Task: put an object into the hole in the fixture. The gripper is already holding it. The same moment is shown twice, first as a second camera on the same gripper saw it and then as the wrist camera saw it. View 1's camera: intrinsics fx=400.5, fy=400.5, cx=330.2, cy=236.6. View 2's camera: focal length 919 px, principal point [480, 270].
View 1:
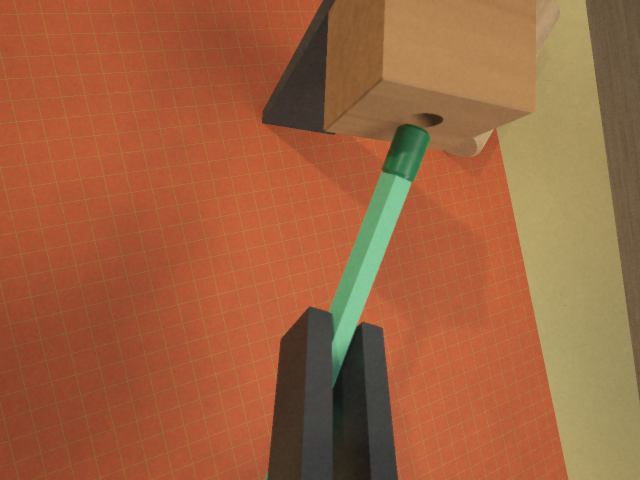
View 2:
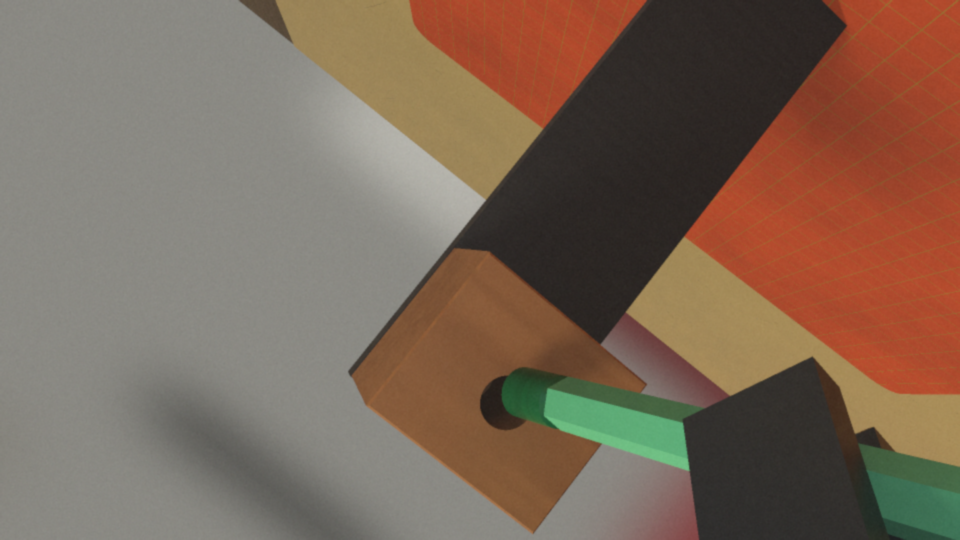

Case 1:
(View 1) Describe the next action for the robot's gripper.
Swing the object's rear end 19 degrees right and 2 degrees closer to the camera, pivoting on its leading end. Shift the object 1.8 mm right and 2.5 mm closer to the camera. Then slide it straight in.
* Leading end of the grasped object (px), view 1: [415, 129]
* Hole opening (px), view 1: [422, 120]
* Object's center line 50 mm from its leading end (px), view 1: [346, 309]
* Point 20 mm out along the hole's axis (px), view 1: [420, 199]
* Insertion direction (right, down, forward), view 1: [0.04, -1.00, 0.07]
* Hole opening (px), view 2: [506, 402]
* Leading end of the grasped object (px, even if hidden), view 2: [519, 391]
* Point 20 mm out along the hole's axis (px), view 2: [536, 425]
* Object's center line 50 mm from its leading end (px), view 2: [726, 447]
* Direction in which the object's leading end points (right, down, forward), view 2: [-0.52, -0.04, 0.85]
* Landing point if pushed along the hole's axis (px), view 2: [518, 390]
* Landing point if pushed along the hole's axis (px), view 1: [415, 124]

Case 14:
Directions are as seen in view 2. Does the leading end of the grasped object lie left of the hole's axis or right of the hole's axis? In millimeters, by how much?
Right, 2.1 mm
